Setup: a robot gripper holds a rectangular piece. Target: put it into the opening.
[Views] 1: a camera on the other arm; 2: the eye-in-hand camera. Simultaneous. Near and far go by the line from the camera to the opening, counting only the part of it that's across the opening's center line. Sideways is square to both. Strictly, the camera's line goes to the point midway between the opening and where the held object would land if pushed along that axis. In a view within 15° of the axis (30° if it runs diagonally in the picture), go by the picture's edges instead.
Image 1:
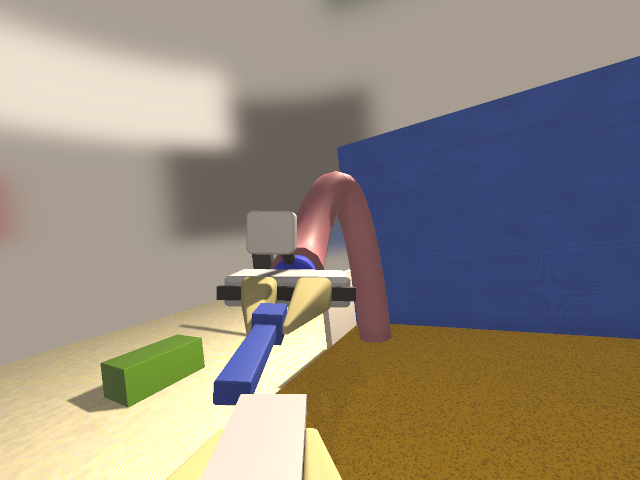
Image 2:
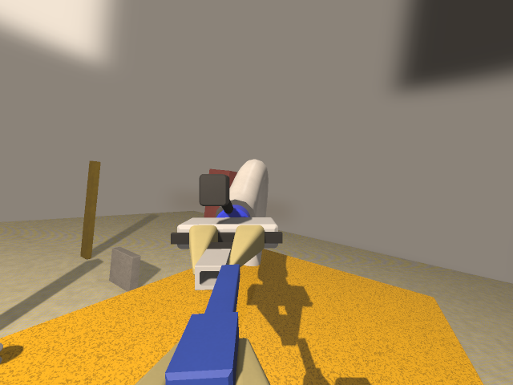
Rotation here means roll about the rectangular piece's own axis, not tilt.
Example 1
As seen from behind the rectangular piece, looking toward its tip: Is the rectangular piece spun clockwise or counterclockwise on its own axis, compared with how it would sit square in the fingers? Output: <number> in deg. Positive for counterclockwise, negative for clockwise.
+2.0
